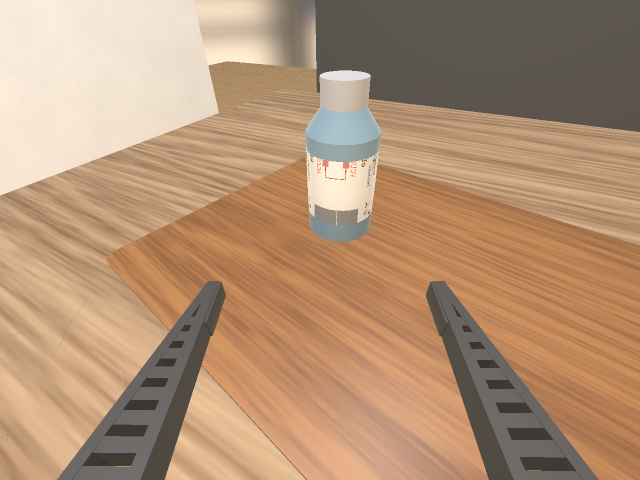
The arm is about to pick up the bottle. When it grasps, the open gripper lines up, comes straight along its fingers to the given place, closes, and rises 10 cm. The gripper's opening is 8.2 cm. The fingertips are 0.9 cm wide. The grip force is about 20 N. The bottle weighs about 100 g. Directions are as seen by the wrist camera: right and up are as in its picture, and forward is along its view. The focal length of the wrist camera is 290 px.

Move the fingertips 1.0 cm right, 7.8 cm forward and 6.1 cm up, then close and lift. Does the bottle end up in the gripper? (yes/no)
yes

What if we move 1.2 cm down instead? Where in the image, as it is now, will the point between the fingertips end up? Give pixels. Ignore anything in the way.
[325, 319]

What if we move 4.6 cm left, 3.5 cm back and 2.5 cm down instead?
[165, 399]
